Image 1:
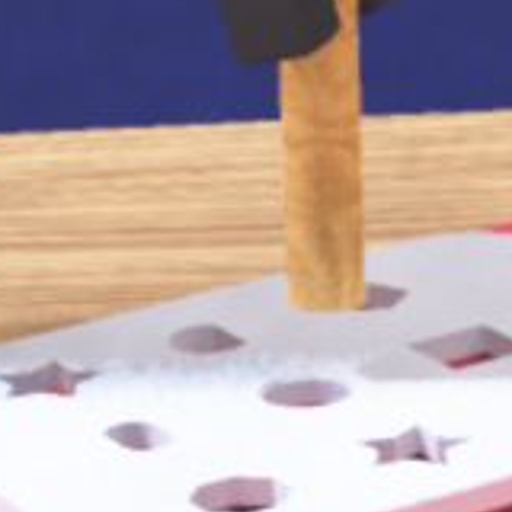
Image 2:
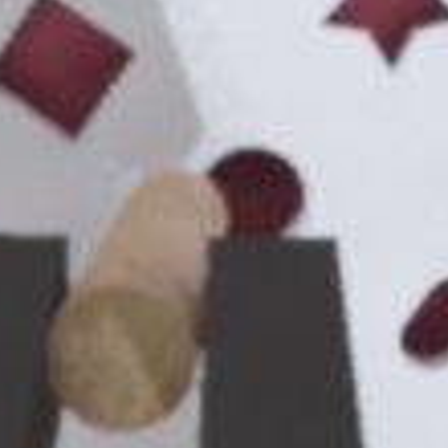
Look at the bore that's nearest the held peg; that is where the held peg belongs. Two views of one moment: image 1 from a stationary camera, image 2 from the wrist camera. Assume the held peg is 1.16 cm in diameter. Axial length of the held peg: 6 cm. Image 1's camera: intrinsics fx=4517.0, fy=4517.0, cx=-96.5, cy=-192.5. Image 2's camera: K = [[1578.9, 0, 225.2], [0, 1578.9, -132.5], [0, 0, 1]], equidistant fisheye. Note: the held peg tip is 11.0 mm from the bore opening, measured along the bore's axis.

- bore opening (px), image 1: x=307, y=390
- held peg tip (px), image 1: x=327, y=300
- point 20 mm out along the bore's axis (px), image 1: x=296, y=261
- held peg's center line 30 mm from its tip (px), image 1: x=320, y=105
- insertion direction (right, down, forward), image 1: [0.09, 0.97, 0.22]
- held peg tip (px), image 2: x=174, y=217
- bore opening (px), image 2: x=252, y=199
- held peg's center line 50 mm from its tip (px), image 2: x=133, y=327
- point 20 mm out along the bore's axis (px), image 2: x=254, y=236
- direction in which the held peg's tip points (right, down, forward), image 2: [0.04, 0.04, 1.00]
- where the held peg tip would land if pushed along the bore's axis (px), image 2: x=178, y=198
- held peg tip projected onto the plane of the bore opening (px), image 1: x=332, y=370
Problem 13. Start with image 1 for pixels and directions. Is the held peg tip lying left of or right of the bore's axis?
right
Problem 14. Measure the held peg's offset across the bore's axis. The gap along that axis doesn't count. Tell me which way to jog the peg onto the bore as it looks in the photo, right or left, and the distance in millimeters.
Left, 4.0 millimeters
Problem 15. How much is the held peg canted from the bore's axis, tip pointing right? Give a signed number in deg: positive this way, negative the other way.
-2
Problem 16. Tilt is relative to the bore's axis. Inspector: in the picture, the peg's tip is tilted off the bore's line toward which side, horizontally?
Left
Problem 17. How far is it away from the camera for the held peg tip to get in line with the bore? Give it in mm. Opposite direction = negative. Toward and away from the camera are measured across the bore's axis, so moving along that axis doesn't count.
-8.0
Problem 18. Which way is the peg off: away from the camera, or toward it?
away
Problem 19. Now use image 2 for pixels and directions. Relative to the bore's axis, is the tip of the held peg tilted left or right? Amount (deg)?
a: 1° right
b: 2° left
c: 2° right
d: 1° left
c
